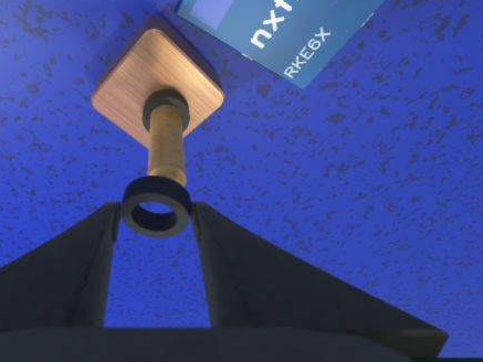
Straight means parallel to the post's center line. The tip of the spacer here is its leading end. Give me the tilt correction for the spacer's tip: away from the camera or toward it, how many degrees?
Away from the camera, 3°
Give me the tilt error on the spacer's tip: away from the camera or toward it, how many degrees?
Toward the camera, 3°
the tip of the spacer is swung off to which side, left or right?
right
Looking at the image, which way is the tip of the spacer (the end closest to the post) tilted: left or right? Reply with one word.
right
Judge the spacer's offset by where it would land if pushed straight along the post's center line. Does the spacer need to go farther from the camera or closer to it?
Farther from the camera, by 3.7 mm.
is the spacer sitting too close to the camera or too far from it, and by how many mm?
too close to the camera, 3.7 mm
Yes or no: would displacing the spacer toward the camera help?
No
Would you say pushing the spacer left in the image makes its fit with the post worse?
Yes
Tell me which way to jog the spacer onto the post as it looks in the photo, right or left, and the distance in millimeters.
Right, 3.4 millimeters
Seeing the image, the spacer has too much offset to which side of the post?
The left
